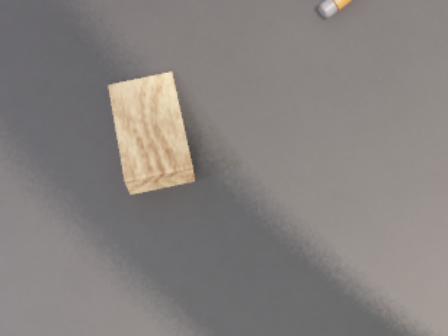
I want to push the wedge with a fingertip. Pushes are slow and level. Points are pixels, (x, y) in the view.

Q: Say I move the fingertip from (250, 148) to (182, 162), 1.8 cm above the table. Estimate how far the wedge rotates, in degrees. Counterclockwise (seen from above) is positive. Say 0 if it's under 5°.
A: -21
